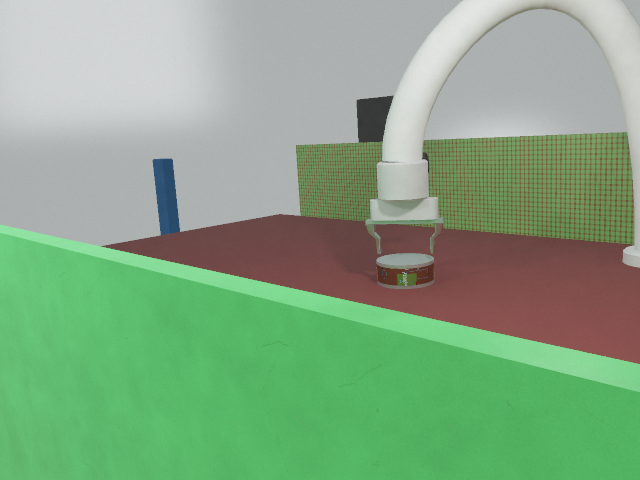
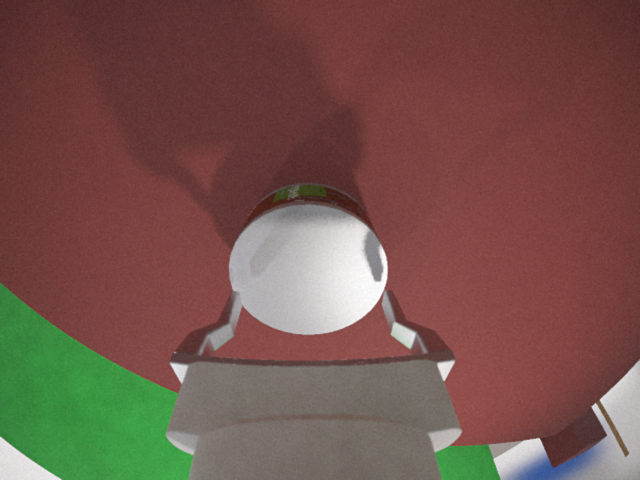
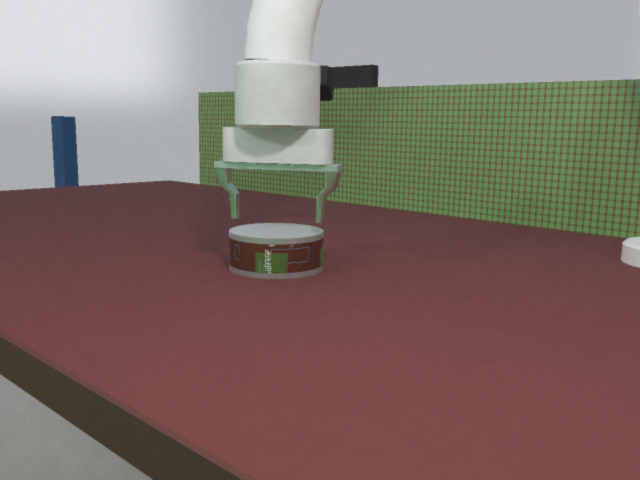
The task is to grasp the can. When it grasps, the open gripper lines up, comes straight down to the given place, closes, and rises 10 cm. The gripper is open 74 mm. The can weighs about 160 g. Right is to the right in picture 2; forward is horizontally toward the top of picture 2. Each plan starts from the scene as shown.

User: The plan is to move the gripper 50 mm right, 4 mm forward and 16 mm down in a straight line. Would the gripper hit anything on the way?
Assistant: Yes

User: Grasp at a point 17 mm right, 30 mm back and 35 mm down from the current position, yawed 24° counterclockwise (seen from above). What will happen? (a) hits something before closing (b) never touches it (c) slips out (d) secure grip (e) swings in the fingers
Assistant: c

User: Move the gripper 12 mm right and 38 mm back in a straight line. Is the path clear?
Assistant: Yes

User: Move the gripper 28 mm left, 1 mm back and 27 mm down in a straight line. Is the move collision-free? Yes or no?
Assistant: No

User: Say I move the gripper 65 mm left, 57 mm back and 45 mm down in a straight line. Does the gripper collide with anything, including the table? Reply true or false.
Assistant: true
